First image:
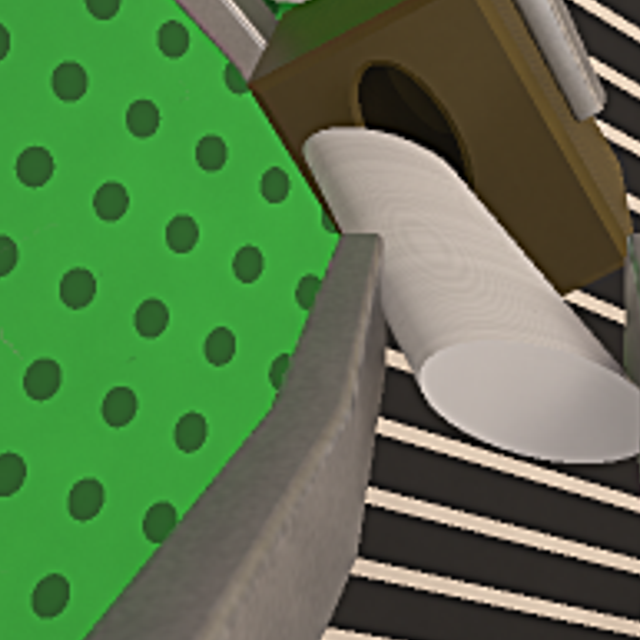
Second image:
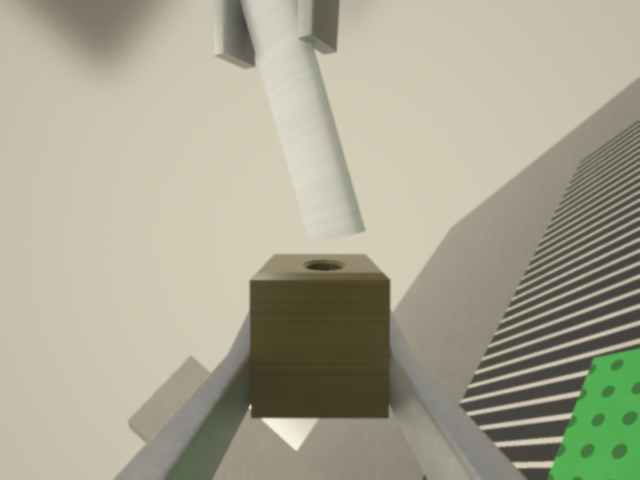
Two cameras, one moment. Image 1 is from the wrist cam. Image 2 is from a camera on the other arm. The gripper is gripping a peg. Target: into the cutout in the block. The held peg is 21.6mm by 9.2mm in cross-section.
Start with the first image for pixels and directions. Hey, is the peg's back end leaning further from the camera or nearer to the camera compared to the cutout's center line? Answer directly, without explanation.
Nearer
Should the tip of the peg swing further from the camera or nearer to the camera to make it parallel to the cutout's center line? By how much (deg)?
9° nearer
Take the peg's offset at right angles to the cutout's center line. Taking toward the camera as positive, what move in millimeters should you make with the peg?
1.7 mm
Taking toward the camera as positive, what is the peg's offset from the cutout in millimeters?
-1.7 mm
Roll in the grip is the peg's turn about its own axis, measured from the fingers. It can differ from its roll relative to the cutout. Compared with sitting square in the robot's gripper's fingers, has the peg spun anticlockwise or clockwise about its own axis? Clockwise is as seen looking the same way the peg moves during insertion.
Clockwise
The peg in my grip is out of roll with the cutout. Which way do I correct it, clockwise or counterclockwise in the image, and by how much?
Clockwise, by 39°.
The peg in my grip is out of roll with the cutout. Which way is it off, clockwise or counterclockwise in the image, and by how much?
Counterclockwise, by 39°.
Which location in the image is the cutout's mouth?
[412, 140]
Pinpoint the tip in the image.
[383, 169]
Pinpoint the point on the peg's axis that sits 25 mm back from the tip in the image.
[423, 228]
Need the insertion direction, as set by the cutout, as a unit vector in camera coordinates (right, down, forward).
[0.00, -0.27, 0.96]
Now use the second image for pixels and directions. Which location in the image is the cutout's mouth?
[324, 264]
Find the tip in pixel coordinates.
[336, 237]
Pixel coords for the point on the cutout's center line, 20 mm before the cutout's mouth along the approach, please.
[324, 192]
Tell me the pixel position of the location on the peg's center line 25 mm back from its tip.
[311, 150]
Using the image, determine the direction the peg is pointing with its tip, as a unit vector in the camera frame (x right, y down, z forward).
[0.28, 0.96, 0.04]
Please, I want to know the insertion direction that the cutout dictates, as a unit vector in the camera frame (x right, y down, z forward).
[0.00, 1.00, 0.07]
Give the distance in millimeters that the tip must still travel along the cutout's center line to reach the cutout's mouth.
7.5 mm
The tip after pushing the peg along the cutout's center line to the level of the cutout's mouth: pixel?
[336, 264]
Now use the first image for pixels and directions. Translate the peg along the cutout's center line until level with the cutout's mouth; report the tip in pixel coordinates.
[388, 148]
